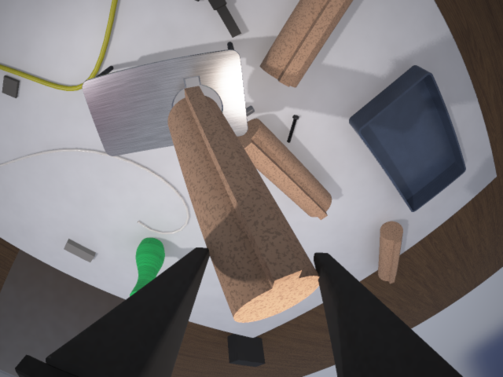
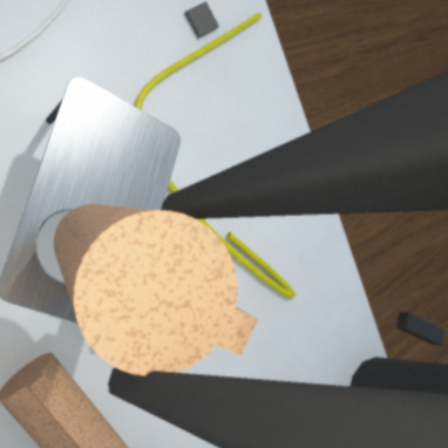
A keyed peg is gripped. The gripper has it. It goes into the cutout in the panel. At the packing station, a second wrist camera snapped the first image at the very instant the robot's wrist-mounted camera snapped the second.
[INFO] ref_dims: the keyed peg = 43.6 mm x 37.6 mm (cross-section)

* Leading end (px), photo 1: (194, 119)
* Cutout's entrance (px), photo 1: (197, 108)
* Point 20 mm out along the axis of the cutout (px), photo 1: (195, 119)
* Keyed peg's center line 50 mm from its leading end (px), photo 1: (214, 164)
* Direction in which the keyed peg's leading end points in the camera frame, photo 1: [-0.37, -0.69, 0.62]
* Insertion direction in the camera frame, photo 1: [-0.10, -0.63, 0.77]
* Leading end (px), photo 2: (93, 243)
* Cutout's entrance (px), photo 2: (73, 246)
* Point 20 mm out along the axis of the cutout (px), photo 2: (87, 242)
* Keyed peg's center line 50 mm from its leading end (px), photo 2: (108, 254)
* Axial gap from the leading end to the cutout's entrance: 0.024 m
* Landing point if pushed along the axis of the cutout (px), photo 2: (77, 248)
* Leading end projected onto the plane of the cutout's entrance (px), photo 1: (196, 106)
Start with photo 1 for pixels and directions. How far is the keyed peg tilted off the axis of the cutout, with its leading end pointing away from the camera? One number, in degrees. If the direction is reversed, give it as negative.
-4
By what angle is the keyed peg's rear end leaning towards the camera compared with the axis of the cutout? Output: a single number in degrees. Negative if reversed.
-4
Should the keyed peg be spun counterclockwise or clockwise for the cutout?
Counterclockwise
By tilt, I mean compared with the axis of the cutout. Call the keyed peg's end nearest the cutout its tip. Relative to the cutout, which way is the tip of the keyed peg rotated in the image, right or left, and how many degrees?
Left, 18 degrees
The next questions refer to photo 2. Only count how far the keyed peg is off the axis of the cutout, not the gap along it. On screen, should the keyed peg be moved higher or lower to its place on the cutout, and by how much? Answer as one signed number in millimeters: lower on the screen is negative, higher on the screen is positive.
+1 mm
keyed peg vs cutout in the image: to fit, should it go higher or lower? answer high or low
high
